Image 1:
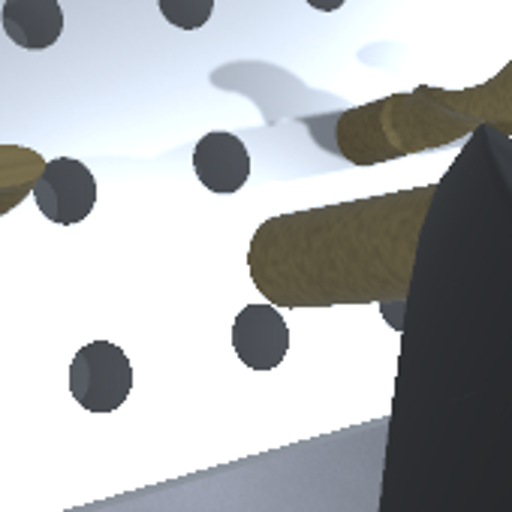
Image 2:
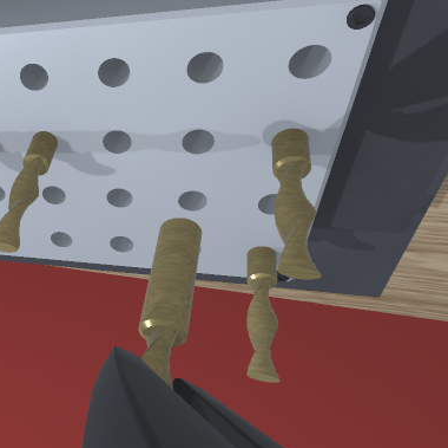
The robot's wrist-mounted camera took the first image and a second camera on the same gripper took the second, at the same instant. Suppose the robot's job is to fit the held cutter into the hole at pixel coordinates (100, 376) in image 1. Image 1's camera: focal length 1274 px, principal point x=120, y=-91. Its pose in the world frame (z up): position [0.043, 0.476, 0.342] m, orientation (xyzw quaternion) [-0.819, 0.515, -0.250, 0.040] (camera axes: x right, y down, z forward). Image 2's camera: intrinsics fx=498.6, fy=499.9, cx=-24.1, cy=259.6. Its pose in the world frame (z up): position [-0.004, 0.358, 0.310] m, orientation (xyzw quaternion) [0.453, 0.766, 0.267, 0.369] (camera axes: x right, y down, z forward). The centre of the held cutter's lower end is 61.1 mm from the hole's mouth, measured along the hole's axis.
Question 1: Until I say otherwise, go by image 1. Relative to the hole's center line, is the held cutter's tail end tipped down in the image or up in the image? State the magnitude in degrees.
down, 0.7°
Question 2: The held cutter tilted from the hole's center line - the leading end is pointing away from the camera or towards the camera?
towards
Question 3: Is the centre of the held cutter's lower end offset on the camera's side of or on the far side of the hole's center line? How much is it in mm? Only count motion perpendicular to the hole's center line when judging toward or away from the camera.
far side, 0.2 mm
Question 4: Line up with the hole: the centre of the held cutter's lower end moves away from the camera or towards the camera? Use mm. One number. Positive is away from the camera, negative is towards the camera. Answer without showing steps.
-0.2
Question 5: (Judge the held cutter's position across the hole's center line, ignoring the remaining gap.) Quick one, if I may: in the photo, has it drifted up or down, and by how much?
Up, 12.2 mm
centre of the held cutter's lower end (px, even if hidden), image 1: x=282, y=262
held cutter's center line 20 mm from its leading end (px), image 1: x=384, y=247
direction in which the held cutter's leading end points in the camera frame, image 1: [-0.41, 0.31, 0.86]
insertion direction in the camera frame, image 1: [-0.37, 0.32, 0.87]
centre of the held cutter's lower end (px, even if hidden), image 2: x=180, y=229
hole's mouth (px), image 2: x=204, y=68
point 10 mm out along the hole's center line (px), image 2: x=203, y=84
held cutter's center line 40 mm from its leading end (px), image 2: x=158, y=355
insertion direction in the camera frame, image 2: [0.32, -0.74, 0.58]
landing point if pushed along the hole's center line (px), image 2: x=196, y=101
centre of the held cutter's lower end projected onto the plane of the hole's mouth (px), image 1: x=95, y=294
